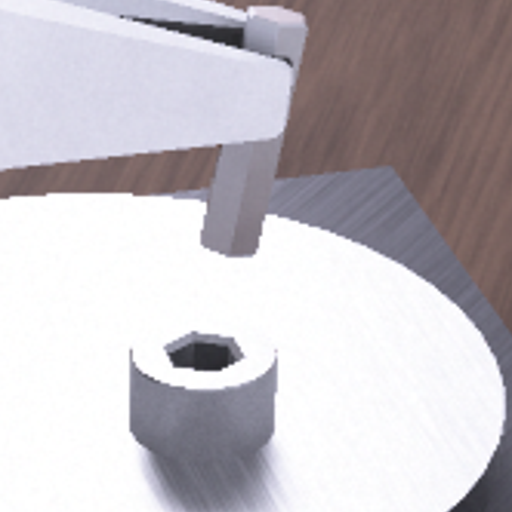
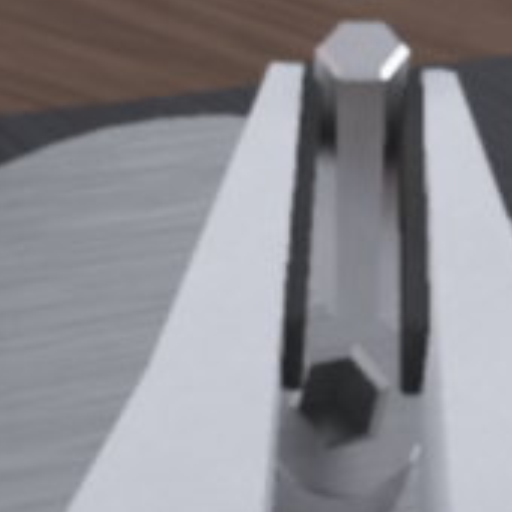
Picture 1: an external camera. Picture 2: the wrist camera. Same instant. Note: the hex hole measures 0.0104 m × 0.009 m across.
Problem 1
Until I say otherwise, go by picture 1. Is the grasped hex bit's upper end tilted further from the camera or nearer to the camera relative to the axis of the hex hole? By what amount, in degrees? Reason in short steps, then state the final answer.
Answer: If it were straight, the grasped hex bit would be seen about 61° from end-on
It's seen about 71° from end-on
Its upper end leans 71 - 61 = 10° further from the camera, so its bottom points nearer to the camera
Final answer: 10° further

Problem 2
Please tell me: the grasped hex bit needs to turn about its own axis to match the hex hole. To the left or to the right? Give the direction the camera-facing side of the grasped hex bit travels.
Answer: right

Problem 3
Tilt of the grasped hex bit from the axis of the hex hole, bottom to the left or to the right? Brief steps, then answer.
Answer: Bottom at (227, 247)
30 mm back along its center line: (271, 50)
If it were straight, that would be at (233, 58)
The difference has a component of 37.6 px to the right
At about 7.22 px/mm, that's 37.6 / 7.22 = 5.2 mm
Its upper end leans asin(5.2 / 30) = 10° that way, so its bottom points to the left
Final answer: left

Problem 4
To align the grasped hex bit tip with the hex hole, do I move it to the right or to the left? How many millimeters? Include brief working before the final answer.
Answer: Bottom at (227, 247), hex hole at (203, 351)
Gap along the axis ≈ 16.9 mm
Pushed straight in, it lands at (224, 349)
Its miss has a component of 21.0 px to the right
Scale that way ≈ 6.88 px/mm
Offset = 21.0 / 6.88 = 3.1 mm
Final answer: 3.1 mm left
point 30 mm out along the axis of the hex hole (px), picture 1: (208, 169)
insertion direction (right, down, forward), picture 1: [0.04, 0.83, 0.56]
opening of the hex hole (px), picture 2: (340, 394)
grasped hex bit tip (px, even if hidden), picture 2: (357, 291)
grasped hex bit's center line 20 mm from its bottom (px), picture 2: (359, 158)
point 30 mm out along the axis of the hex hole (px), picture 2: (383, 254)
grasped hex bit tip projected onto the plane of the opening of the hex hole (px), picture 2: (334, 366)
